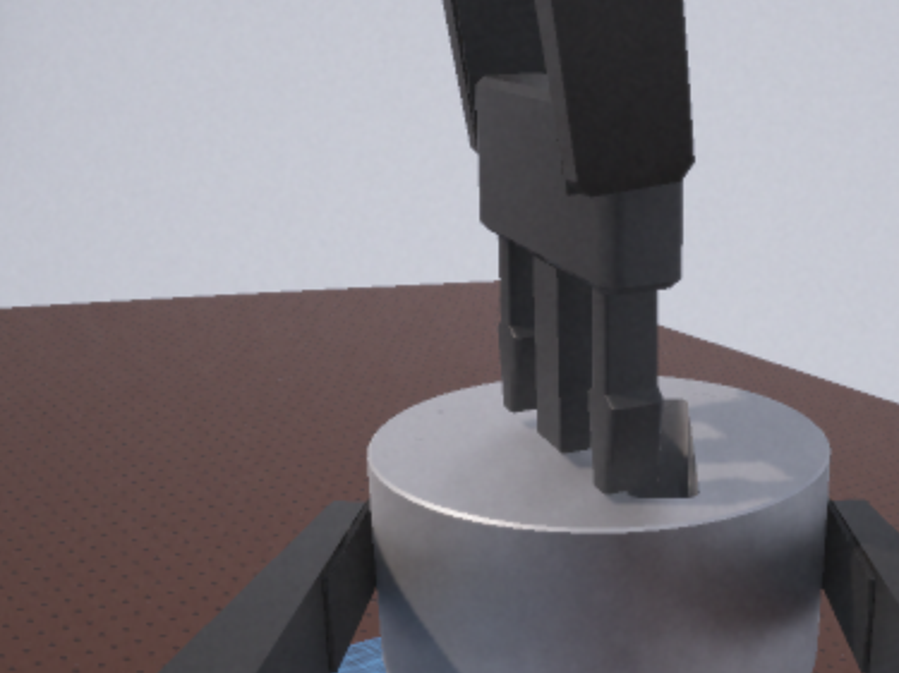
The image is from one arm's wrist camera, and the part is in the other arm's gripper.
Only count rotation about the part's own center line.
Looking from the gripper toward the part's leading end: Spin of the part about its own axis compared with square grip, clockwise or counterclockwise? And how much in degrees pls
counterclockwise, 8°
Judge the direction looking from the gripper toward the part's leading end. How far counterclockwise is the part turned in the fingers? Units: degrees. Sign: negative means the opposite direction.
8
